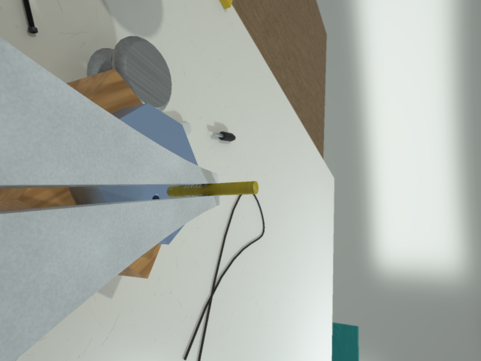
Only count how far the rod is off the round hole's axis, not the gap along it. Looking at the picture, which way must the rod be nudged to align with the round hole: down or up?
Down

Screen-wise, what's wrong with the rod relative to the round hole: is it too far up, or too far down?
It's too far up on the screen.

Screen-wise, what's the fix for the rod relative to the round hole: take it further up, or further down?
Take it further down on the screen.

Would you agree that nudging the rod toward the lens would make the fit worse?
Yes
